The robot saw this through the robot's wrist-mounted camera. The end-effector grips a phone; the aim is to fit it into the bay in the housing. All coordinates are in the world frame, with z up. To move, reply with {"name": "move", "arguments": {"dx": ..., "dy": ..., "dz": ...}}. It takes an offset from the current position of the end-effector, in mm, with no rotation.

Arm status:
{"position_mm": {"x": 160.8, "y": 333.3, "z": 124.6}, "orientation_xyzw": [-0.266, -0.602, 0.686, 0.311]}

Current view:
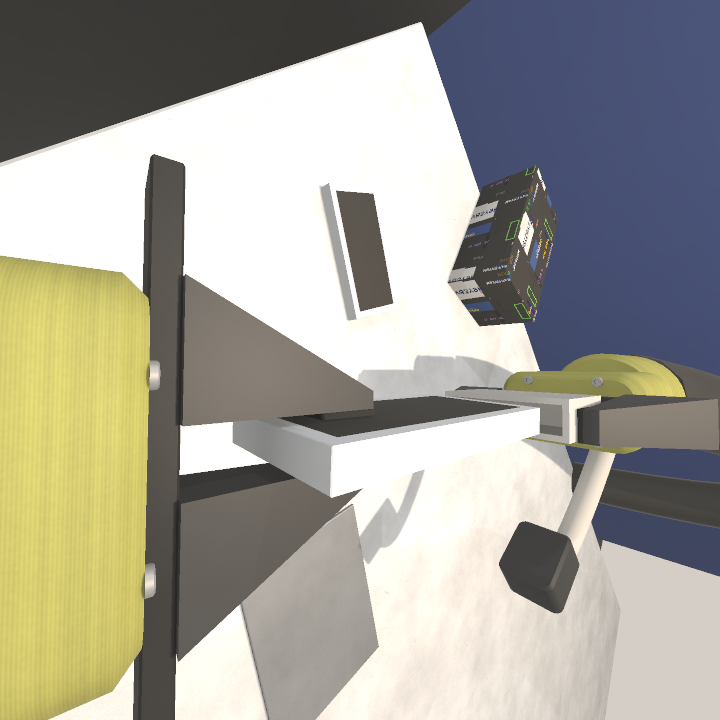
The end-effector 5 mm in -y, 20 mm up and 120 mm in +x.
{"name": "move", "arguments": {"dx": 120.0, "dy": -5.0, "dz": 20.0}}

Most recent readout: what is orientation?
[-0.266, -0.602, 0.686, 0.311]
